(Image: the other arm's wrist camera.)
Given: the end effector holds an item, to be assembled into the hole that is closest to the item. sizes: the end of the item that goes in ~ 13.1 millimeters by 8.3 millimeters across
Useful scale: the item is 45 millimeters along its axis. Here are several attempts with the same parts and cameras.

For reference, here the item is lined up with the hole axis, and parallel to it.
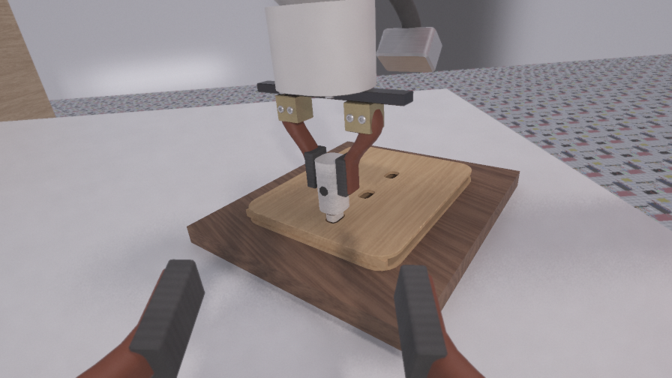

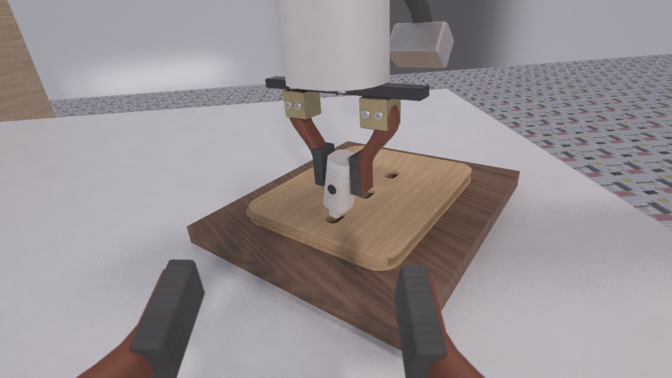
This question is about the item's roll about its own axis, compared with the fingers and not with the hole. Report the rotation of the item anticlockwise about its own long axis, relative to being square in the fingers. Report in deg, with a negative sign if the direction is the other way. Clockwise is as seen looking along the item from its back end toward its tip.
-0.2
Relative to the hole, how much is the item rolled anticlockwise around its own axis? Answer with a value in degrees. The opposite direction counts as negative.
0.0
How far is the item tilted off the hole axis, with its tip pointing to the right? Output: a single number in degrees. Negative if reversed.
-8.5
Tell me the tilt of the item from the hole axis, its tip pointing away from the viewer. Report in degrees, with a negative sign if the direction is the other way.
9.2
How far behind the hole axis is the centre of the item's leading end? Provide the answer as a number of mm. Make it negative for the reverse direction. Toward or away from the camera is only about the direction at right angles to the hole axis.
-0.3
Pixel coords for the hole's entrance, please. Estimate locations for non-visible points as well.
(335, 217)
